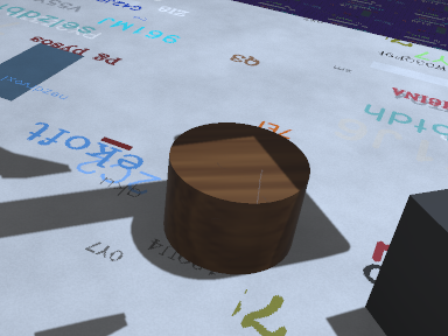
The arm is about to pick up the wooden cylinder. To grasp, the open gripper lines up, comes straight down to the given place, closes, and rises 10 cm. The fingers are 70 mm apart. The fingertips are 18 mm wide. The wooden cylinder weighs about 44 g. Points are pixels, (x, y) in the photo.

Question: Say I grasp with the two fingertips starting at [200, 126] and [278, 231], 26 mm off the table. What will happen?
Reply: It's held firmly, and lifts cleanly.
